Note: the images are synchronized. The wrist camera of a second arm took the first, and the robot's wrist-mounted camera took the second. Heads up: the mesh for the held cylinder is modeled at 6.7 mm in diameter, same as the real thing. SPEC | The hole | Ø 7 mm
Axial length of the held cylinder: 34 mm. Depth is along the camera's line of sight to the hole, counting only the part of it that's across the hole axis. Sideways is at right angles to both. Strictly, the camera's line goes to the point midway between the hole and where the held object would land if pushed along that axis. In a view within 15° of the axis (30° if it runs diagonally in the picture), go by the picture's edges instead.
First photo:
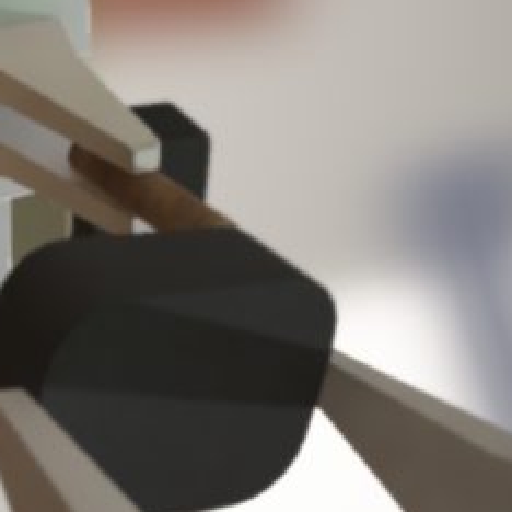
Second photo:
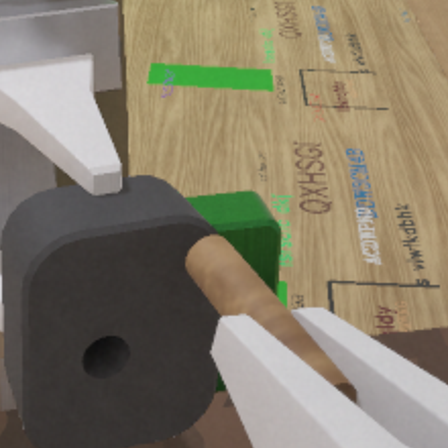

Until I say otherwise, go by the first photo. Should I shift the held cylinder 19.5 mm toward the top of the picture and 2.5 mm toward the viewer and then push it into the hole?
No. That move goes the wrong way. Tilt the held cylinder's back end 6 degrees away from the viewer, pivoting on its tip. Shift the held cylinder 19.5 mm toward the bottom of the picture and 2.5 mm toward the viewer. Then slide it straight in.
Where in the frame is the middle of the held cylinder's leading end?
(219, 245)
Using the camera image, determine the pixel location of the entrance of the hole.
(111, 364)
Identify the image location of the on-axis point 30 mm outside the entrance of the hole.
(25, 267)
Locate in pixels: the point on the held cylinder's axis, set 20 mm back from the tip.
(137, 187)
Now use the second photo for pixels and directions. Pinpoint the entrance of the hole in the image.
(106, 357)
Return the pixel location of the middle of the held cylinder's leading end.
(208, 257)
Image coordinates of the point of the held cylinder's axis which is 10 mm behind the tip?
(239, 295)
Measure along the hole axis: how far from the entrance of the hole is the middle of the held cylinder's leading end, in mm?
2.3 mm
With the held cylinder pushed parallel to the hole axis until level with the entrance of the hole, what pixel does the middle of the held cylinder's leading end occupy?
(202, 250)
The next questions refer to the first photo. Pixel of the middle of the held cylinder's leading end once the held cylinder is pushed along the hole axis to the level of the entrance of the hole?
(229, 252)
